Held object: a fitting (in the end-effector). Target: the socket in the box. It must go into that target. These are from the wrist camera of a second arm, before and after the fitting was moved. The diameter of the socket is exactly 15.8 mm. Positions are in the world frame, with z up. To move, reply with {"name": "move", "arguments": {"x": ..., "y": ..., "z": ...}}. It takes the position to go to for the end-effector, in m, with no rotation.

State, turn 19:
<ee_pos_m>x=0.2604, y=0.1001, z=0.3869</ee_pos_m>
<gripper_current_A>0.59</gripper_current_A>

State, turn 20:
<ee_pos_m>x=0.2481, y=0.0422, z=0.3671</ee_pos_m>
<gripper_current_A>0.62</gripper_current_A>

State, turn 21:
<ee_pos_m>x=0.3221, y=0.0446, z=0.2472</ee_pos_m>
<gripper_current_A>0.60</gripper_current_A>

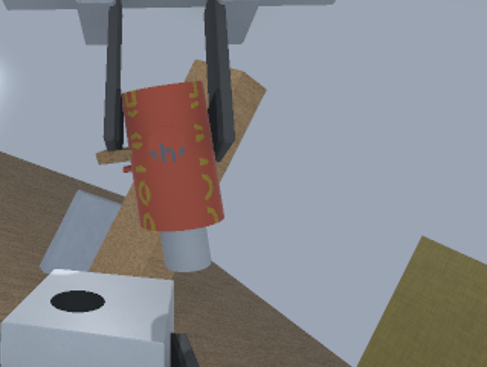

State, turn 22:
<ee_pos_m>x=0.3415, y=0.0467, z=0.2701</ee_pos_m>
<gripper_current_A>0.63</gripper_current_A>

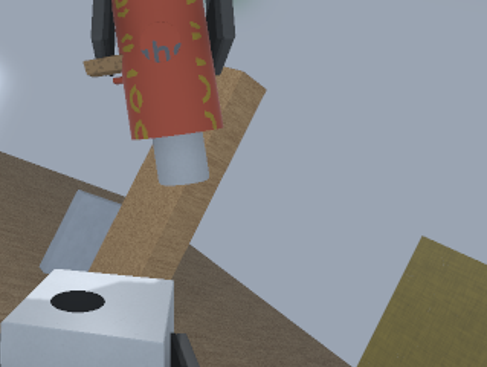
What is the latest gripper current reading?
0.63 A

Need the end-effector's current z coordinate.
0.2701 m

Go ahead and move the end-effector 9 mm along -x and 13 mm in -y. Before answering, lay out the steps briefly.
Now at x=0.3415, y=0.0467, z=0.2701
Move by x=-0.0090, y=-0.0130, z=0.0000
x: 0.3415 - 0.0090 = 0.3325
y: 0.0467 - 0.0130 = 0.0337
z: 0.2701 + 0.0000 = 0.2701
=> {"name": "move", "arguments": {"x": 0.3325, "y": 0.0337, "z": 0.2701}}
